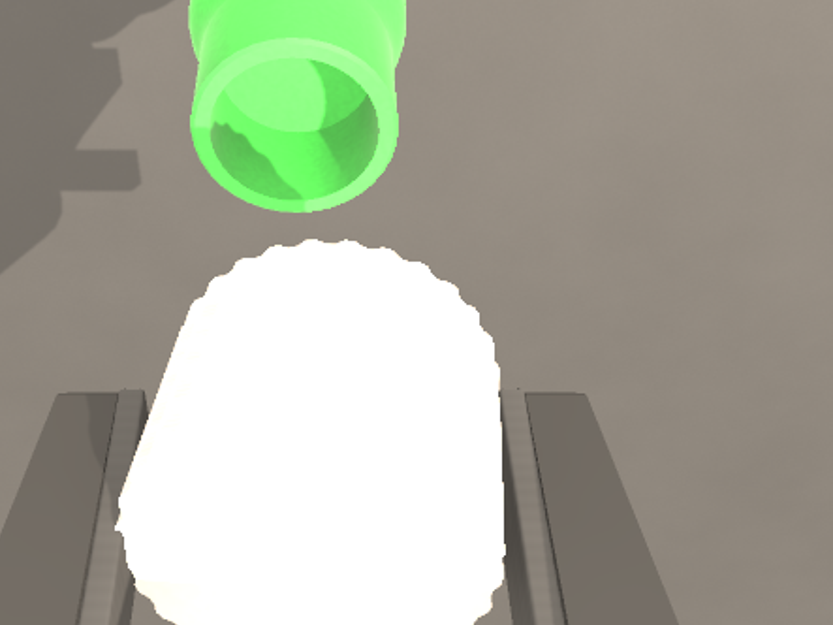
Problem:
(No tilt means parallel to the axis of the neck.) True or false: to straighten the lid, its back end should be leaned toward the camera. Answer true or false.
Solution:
false
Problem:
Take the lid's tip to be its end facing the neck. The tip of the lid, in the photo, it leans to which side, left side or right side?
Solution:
right
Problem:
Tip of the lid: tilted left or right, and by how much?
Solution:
Right by 6.4°
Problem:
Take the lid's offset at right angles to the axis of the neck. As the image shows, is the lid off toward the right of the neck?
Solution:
Yes
